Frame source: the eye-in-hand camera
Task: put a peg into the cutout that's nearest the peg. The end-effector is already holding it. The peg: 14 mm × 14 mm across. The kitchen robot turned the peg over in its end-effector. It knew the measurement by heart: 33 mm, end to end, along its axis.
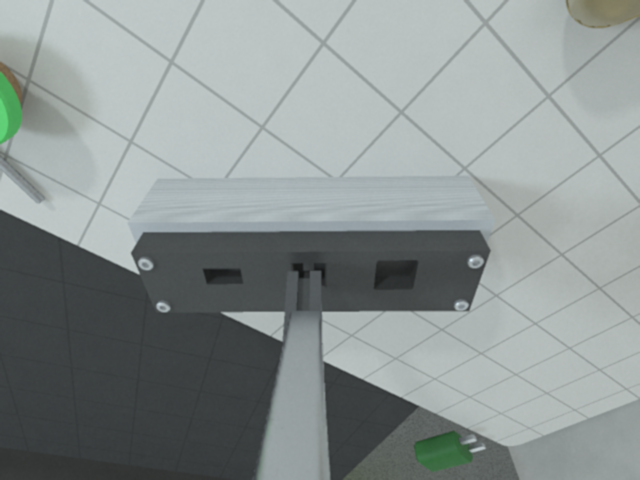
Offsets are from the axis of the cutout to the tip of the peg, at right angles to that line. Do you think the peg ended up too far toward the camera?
Yes

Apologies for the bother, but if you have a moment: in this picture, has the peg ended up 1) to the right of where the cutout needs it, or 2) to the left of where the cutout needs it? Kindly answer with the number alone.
2
